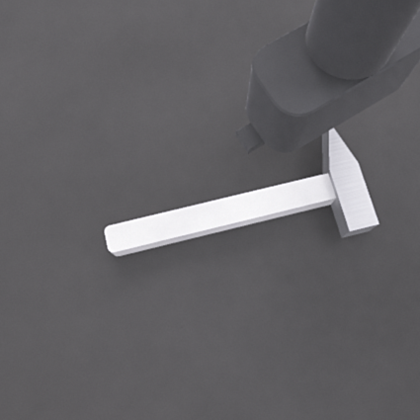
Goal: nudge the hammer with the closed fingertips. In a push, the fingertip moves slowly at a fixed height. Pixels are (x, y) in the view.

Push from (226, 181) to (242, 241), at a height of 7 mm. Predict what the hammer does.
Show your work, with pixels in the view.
In the view, it goes mostly down.
The center of mass is at (331, 191).
The push's line passes left of the center of mass.
Pushing down, left of the center of mass, turns it counterclockwise.
Answer: It slides, and turns counterclockwise by about 25° (seen from above).
